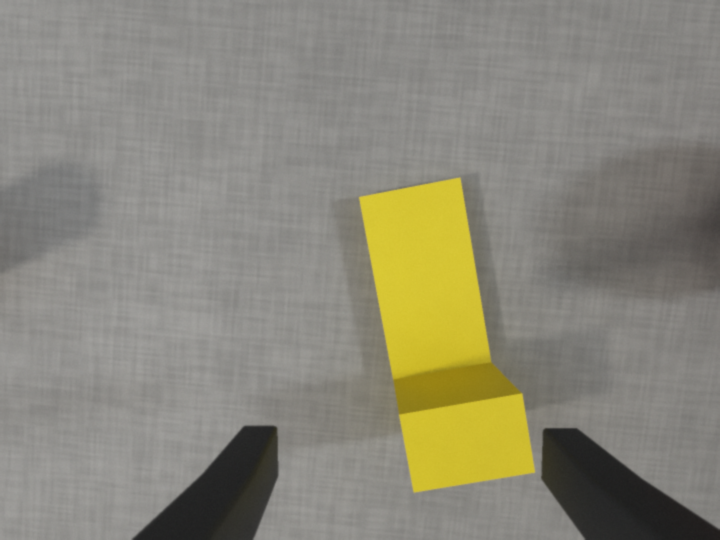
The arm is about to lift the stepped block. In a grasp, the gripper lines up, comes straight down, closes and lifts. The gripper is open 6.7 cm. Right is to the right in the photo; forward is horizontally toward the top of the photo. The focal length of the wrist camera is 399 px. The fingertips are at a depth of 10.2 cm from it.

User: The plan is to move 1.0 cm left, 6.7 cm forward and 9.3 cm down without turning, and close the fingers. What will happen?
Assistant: A finger hits the stepped block on the way in.

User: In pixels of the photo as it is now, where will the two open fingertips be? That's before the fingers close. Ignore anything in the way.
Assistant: [298, 212] and [439, 211]

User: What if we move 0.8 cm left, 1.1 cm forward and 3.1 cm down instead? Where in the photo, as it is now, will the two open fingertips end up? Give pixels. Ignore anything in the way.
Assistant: [275, 369] and [477, 369]

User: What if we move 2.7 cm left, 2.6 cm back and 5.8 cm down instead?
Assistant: [245, 437] and [410, 438]

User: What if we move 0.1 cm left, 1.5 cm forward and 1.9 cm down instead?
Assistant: [289, 369] and [514, 370]

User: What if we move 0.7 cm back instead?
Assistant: [278, 477] and [541, 480]

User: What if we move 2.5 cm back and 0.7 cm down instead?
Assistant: [285, 523] and [527, 526]

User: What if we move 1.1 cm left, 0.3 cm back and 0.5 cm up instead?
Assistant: [228, 474] and [505, 477]
